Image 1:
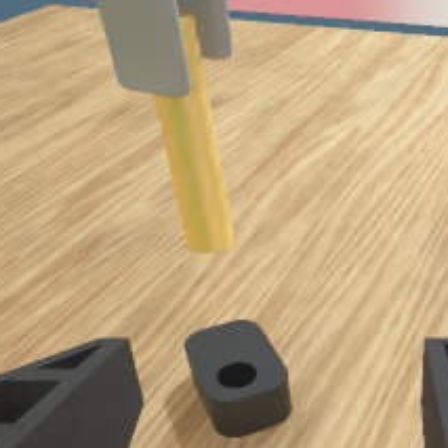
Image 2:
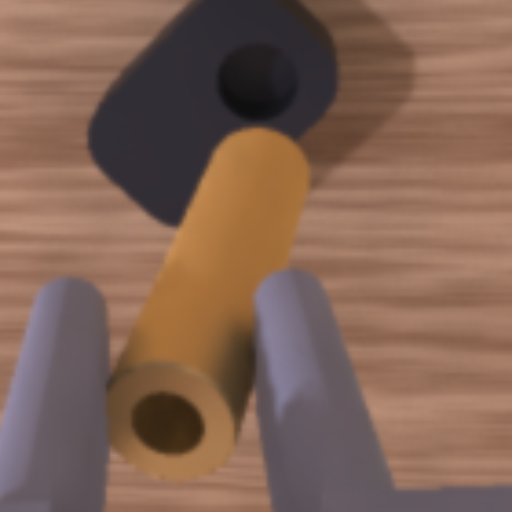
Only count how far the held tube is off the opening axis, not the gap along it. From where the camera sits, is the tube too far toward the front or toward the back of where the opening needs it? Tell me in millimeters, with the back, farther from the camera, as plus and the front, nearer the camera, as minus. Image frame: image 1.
-3.2 mm
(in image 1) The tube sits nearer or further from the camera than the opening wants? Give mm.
Nearer, 3.2 mm.
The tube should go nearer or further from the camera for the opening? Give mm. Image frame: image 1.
Further, 3.2 mm.
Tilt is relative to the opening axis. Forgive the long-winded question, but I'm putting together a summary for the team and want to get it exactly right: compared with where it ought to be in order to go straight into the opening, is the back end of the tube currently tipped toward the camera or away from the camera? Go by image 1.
Away
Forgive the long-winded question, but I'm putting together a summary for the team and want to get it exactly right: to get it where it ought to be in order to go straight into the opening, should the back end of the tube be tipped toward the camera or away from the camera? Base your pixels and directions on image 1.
Toward
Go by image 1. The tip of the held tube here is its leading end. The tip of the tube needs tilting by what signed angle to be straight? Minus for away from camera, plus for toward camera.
-8°
